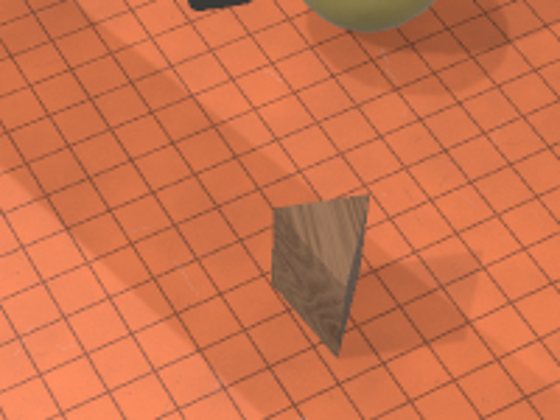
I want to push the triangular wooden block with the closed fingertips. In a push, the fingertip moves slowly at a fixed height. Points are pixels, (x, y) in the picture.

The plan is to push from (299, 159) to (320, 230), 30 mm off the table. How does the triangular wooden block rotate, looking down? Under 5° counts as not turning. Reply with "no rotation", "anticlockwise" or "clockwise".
no rotation
